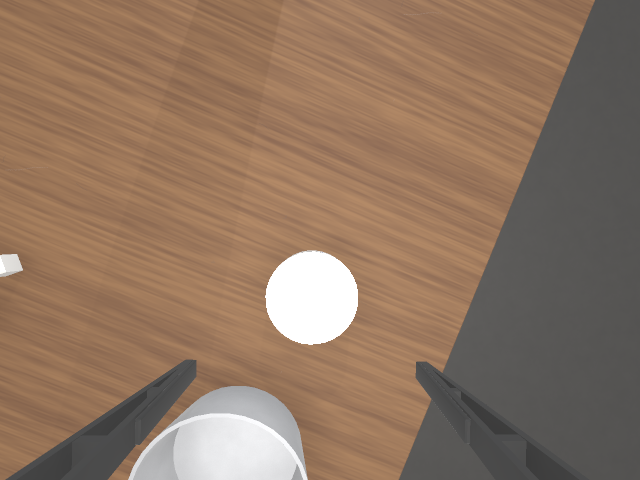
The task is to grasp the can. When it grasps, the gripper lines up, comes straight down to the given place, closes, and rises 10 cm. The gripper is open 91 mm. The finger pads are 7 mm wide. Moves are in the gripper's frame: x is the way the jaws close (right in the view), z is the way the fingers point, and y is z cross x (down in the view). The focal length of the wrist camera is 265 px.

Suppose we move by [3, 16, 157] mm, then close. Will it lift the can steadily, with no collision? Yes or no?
Yes

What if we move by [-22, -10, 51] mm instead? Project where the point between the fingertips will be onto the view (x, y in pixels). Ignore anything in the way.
[273, 310]

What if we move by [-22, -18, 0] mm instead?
[254, 325]

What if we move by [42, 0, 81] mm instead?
[367, 314]
